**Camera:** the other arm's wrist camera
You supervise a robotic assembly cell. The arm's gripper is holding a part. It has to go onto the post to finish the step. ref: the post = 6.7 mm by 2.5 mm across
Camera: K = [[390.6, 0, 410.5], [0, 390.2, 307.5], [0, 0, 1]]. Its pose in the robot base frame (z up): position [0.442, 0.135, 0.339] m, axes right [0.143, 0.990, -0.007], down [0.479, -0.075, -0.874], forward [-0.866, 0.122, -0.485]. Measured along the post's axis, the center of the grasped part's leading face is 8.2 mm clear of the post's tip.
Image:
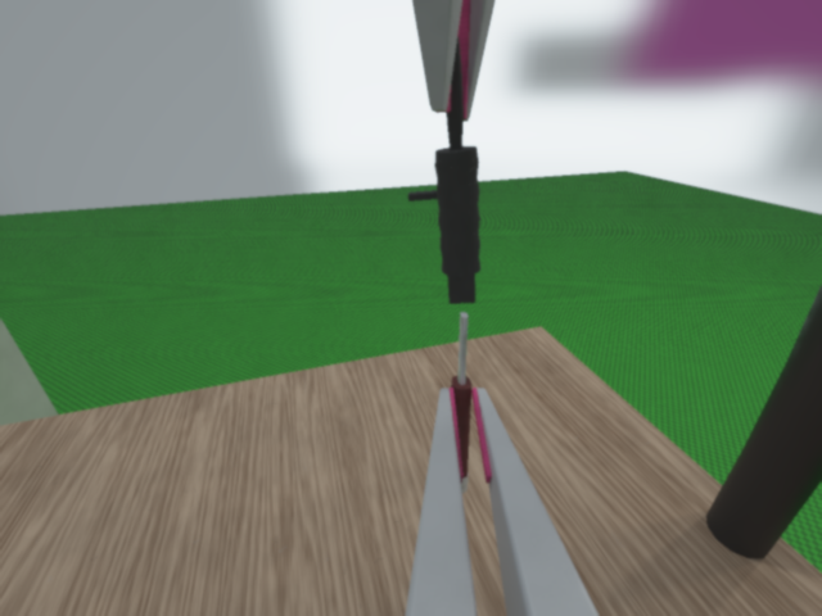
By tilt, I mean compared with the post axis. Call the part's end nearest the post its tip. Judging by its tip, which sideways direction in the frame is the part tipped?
Right

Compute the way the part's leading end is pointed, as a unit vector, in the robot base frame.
[0.03, 0.09, -1.00]

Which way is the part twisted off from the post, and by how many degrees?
Clockwise, 6.2°

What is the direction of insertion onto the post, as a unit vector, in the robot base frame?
[0.22, -0.04, -0.97]

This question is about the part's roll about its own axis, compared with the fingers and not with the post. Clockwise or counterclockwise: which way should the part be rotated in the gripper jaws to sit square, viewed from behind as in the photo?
Clockwise

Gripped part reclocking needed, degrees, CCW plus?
-21.8°

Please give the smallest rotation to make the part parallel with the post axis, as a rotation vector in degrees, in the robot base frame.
[-7, -11, -1]

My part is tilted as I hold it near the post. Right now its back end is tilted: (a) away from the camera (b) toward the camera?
b

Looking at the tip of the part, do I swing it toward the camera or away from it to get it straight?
Toward

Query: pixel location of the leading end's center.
[462, 295]

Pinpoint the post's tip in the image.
[464, 314]

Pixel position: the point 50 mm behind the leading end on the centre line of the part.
[456, 152]

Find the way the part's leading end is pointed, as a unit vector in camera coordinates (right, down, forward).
[0.10, 0.88, 0.47]

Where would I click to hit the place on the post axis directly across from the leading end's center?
[465, 294]

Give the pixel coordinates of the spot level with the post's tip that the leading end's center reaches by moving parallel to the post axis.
[461, 316]
